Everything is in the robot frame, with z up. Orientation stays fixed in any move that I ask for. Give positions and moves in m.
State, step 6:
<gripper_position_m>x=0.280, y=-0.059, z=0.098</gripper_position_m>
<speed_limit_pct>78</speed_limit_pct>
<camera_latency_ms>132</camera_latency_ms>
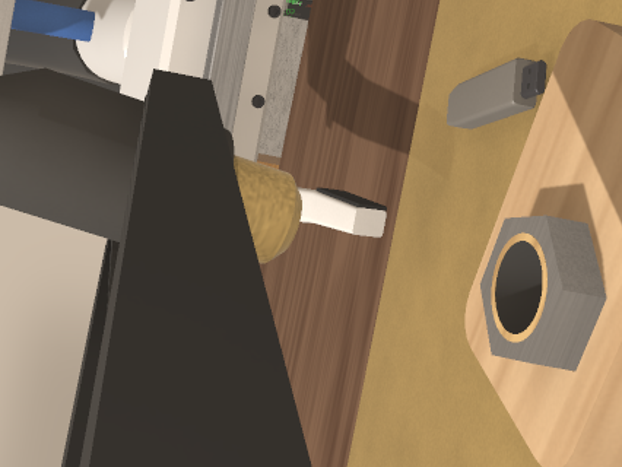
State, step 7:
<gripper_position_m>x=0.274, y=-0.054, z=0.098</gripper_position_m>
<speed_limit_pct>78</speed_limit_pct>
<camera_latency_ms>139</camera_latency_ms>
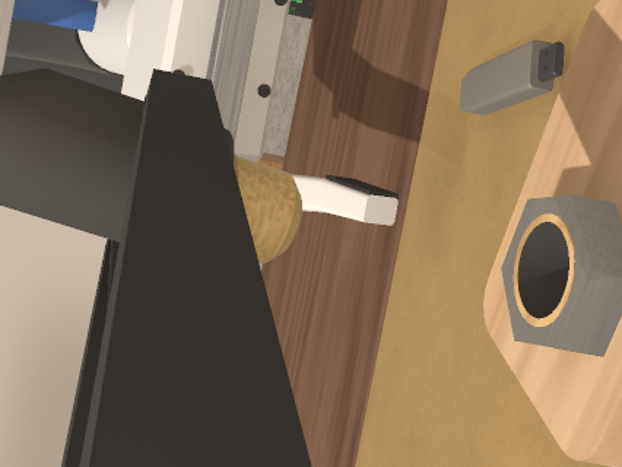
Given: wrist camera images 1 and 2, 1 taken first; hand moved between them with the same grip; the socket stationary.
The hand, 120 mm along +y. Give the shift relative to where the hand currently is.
x=0.000, y=0.120, z=0.000
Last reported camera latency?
139 ms
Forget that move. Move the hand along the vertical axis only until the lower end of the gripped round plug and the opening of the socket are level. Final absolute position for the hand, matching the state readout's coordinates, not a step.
x=0.274, y=-0.054, z=0.055
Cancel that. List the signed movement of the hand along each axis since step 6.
x=-0.006, y=0.005, z=0.000
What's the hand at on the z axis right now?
0.098
